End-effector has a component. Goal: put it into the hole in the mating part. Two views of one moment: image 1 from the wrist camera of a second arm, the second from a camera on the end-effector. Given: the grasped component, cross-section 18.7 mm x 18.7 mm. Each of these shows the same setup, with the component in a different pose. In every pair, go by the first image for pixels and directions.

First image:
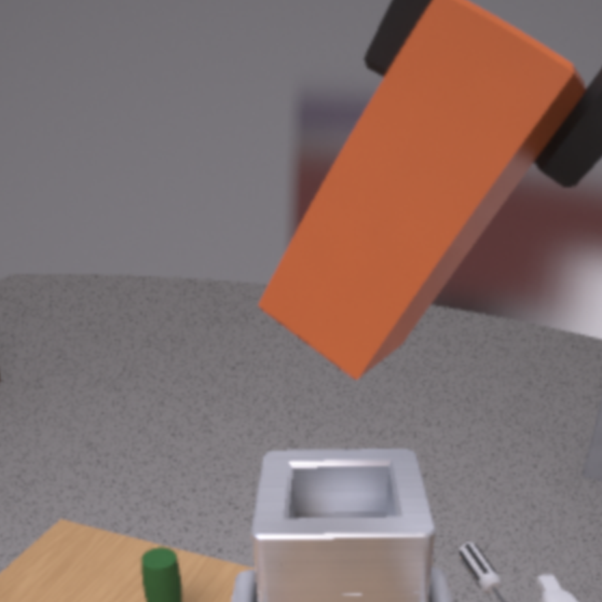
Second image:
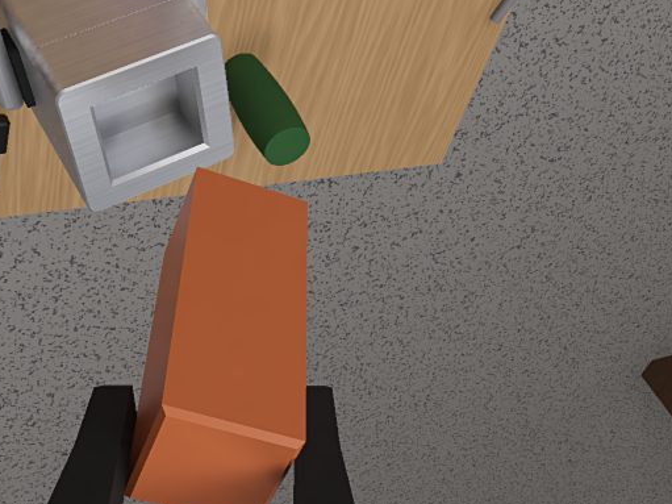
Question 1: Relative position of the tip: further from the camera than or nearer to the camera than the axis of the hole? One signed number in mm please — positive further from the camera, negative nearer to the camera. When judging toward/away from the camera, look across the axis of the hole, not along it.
-4
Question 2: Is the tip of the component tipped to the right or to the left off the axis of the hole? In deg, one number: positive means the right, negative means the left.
-28.0
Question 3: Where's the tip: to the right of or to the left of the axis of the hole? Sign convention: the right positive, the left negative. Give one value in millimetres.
-1
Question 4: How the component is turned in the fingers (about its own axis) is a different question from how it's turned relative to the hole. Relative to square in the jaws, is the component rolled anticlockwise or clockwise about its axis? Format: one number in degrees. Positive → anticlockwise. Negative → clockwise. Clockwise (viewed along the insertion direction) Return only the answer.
-21.1

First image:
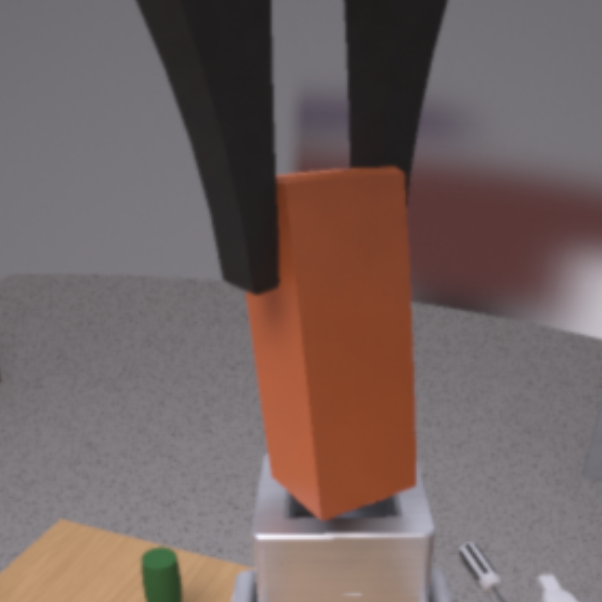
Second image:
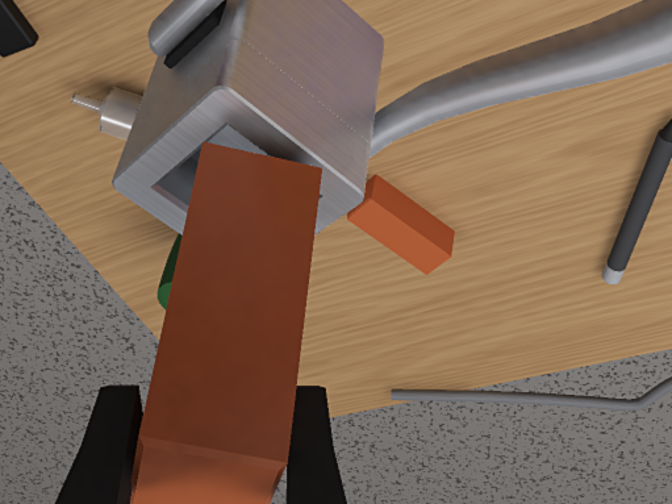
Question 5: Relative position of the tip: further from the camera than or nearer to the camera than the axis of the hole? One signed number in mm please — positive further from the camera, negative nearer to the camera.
-6
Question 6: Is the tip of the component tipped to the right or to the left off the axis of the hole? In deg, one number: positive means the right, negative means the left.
4.1
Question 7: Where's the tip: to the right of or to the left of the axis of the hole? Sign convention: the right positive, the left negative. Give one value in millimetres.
0
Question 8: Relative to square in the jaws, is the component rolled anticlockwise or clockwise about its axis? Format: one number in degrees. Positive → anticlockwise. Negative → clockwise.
-12.2

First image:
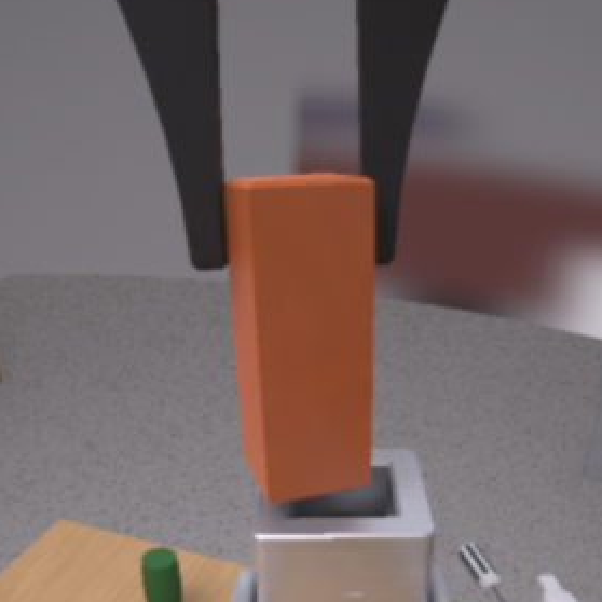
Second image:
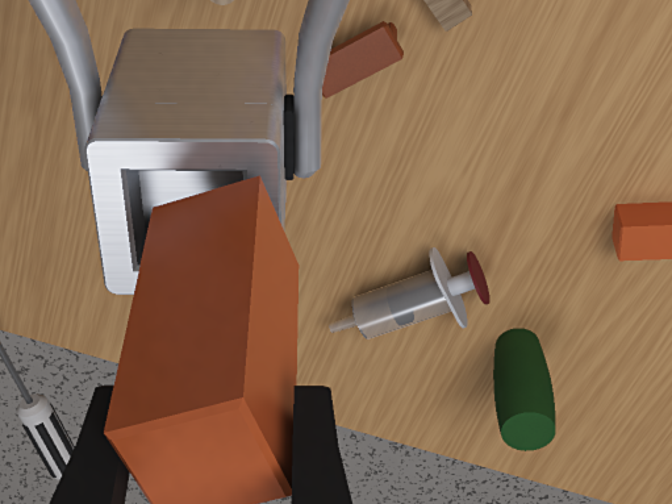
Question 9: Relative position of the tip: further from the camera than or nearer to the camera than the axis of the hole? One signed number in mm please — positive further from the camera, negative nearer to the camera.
1
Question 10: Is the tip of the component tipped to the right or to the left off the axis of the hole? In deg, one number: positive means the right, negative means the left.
0.0
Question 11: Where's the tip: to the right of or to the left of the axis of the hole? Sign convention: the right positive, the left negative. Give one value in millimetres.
-7
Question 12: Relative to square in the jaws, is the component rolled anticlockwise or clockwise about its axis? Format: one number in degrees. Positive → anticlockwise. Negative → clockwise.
19.1
